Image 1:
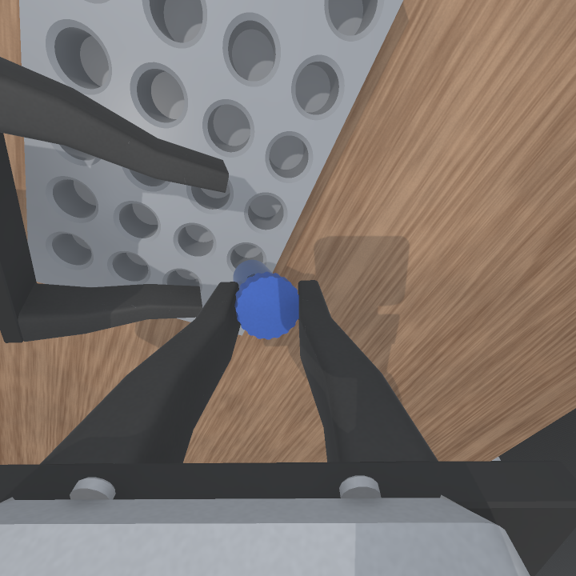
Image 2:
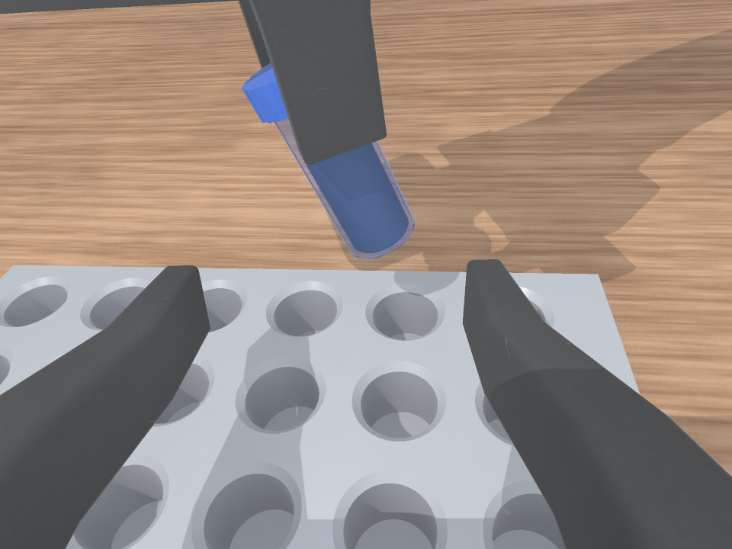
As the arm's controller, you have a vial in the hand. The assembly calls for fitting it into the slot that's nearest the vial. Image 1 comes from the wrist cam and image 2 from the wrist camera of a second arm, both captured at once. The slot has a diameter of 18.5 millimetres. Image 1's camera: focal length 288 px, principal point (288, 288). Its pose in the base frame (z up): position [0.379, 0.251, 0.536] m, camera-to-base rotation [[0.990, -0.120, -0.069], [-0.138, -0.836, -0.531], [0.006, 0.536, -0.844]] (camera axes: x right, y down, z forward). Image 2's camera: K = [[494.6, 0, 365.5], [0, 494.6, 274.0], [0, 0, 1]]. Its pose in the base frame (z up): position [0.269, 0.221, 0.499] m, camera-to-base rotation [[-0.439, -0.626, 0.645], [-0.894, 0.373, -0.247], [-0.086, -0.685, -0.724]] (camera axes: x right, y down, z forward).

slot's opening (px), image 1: (246, 260)
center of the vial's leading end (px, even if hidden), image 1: (251, 277)
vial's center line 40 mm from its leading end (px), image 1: (266, 303)
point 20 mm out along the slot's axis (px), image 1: (245, 279)
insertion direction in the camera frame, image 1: [-0.08, -0.56, 0.82]
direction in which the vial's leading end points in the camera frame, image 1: [-0.25, -0.26, 0.93]
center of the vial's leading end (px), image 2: (383, 237)
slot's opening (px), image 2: (404, 310)
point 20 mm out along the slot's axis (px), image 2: (402, 255)
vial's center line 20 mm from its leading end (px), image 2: (347, 170)
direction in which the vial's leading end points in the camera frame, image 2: [0.42, 0.72, 0.55]
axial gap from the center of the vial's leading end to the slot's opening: 24 mm
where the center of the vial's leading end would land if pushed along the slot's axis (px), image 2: (387, 305)
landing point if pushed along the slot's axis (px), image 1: (252, 254)
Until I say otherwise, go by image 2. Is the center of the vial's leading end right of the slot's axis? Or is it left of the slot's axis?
left
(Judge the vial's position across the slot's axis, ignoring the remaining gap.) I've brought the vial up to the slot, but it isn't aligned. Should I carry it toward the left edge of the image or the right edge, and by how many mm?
The right edge, 5 mm
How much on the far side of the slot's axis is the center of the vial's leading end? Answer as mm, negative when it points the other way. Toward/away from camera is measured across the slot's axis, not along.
2
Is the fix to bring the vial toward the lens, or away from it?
Toward the lens, 2 mm.
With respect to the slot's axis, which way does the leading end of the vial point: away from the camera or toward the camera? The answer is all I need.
toward
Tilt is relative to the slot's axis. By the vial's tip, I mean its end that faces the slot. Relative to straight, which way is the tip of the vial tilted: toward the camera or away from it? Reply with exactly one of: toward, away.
toward
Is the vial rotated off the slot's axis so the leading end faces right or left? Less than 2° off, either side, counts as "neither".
right
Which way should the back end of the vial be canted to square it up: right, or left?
It should be canted right.
